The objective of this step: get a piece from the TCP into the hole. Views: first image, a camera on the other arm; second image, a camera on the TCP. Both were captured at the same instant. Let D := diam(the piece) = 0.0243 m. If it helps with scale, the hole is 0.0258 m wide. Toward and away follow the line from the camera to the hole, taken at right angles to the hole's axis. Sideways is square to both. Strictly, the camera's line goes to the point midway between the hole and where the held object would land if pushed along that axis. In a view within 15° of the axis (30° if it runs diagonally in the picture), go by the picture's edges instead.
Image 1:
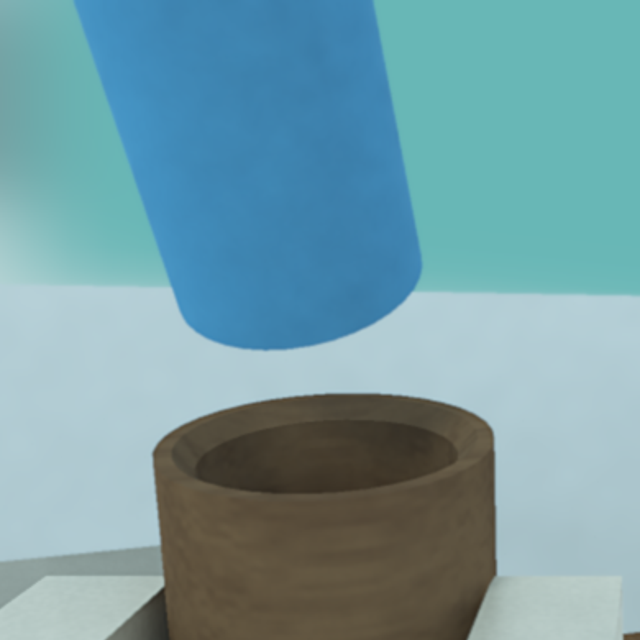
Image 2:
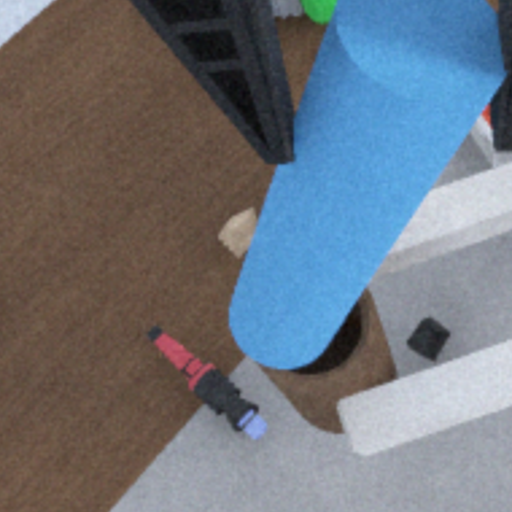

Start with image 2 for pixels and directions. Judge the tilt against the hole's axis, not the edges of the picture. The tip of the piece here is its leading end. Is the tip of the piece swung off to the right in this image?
No.
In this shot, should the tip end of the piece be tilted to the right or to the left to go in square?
It should be tilted to the right.
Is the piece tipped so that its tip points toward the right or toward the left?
Its tip points toward the left.
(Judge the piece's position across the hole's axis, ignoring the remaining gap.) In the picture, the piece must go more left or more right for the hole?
More right
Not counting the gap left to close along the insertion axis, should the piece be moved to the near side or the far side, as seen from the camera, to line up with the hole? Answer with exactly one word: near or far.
far
